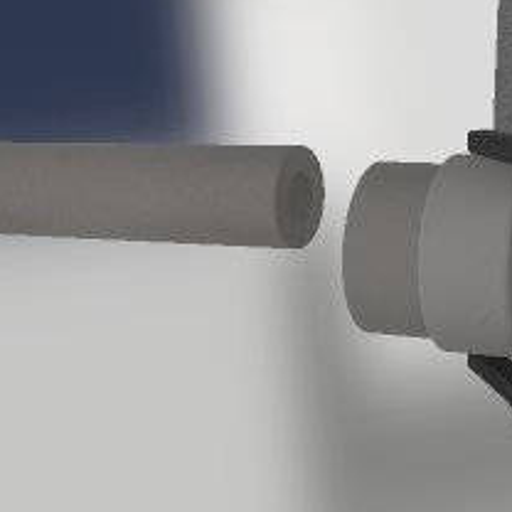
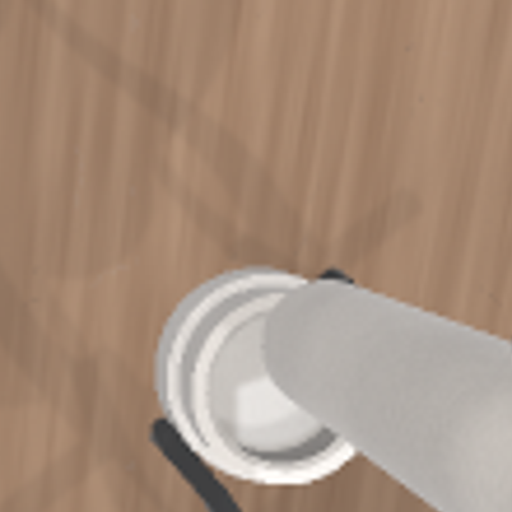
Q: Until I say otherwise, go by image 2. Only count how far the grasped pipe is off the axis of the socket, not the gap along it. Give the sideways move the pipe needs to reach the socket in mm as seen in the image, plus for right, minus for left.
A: -1.7 mm

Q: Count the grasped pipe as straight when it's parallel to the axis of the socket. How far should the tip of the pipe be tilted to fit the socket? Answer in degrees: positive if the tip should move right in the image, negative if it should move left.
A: -2.0°

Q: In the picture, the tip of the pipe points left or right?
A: right

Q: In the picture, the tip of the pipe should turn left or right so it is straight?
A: left

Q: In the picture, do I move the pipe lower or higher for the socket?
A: Move it lower in the picture.
